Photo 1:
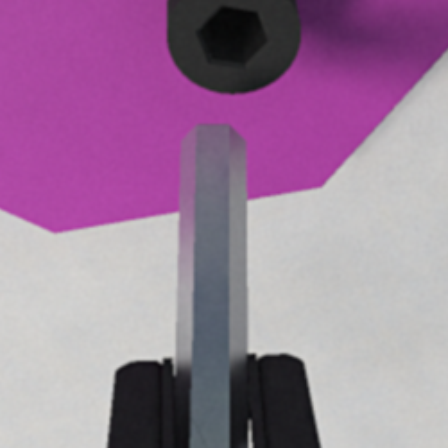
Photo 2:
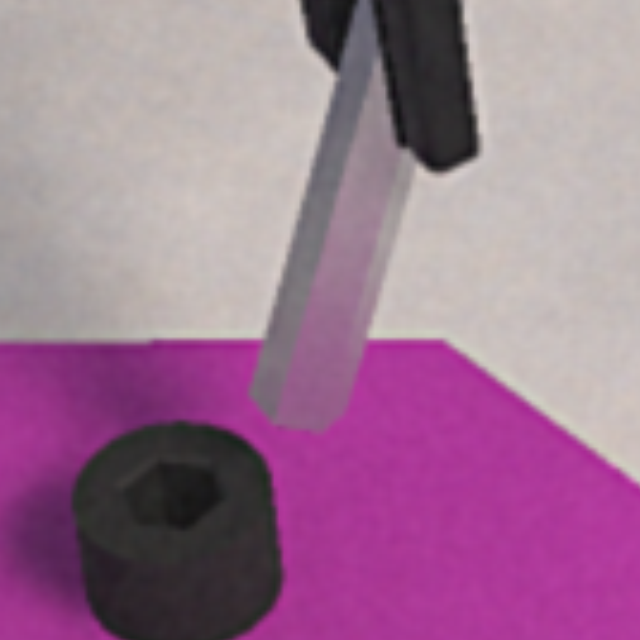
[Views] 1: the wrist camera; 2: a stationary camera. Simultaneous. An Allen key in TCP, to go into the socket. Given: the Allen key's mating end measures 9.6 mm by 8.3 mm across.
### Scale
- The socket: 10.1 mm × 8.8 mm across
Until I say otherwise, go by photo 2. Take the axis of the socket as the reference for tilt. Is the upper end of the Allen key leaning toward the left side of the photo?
No

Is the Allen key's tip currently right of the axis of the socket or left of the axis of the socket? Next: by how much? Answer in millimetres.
12.8 mm right

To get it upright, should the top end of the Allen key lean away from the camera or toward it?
toward

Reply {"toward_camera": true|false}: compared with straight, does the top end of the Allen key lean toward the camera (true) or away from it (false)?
{"toward_camera": false}

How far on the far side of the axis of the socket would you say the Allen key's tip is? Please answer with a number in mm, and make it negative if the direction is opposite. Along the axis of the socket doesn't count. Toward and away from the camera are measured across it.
+2.0

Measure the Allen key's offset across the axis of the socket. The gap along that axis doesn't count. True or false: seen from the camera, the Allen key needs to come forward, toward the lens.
True

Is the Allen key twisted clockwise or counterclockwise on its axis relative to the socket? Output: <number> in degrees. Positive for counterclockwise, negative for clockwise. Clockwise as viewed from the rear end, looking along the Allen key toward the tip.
+12
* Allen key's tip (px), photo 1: (213, 137)
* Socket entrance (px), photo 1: (234, 37)
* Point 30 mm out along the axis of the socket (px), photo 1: (243, 165)
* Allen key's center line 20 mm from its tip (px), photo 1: (212, 258)
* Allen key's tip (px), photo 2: (295, 407)
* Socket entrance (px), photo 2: (172, 491)
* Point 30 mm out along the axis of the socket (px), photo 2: (140, 262)
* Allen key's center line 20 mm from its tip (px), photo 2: (343, 240)
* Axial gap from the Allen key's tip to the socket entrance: 7.0 mm
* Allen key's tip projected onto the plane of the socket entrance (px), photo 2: (302, 459)
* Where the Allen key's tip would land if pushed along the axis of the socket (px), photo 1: (212, 110)

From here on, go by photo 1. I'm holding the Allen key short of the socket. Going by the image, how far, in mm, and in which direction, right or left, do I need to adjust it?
3.8 mm, right
